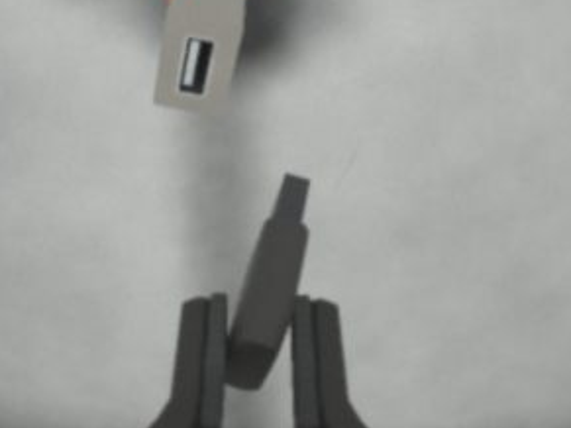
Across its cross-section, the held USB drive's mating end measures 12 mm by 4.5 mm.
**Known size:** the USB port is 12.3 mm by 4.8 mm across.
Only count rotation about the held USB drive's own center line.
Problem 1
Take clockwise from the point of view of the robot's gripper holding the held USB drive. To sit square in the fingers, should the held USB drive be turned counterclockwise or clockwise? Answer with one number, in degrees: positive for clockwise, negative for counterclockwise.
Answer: -11
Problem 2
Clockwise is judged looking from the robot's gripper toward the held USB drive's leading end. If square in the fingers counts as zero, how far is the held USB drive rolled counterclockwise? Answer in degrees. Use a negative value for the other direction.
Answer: -11
